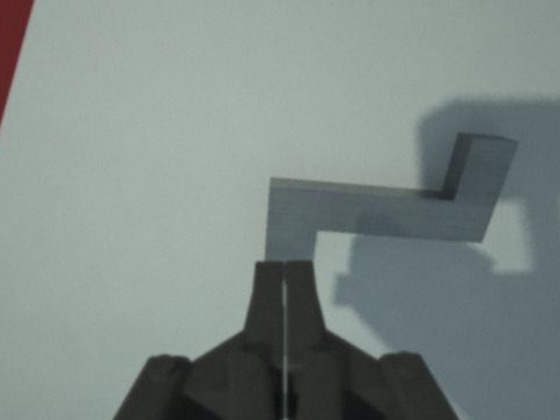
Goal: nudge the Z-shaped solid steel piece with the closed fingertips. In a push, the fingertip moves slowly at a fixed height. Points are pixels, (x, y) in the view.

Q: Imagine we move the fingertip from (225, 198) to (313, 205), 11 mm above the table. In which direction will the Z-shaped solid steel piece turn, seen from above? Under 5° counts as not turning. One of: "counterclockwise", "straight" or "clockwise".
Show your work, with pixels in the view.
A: In the view, it goes mostly right.
The center of mass is at (376, 210).
The push's line passes through the center of mass.
Pushing right, through the center of mass, slides it with almost no turn.
Answer: straight
